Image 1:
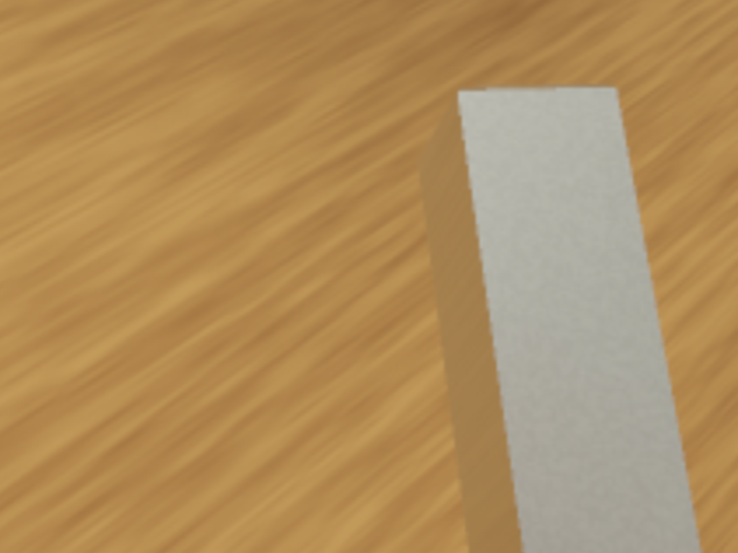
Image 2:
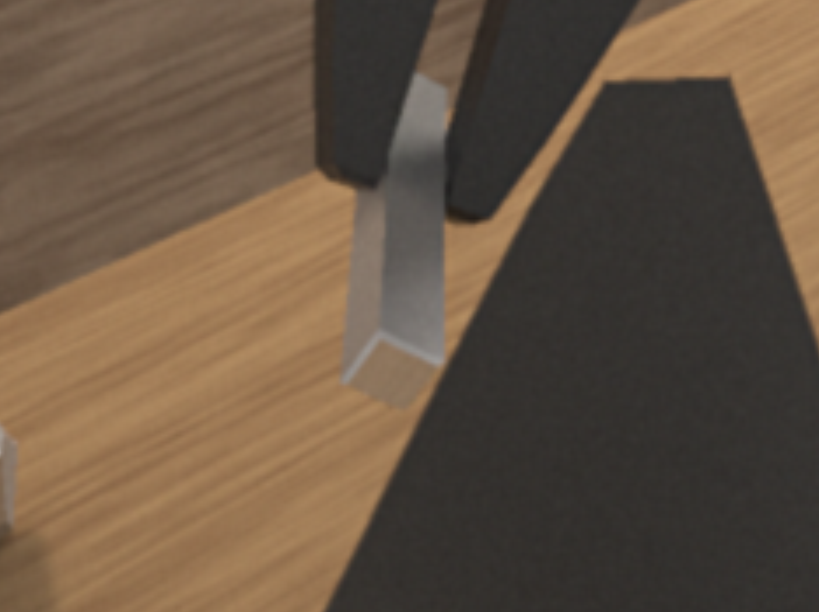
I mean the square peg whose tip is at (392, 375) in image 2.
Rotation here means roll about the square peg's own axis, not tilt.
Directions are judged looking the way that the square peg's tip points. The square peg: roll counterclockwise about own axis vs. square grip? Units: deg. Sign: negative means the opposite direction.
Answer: 6
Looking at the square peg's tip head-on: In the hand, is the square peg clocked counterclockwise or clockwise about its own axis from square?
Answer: Clockwise
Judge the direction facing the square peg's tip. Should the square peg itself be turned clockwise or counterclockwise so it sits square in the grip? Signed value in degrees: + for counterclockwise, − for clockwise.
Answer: 6
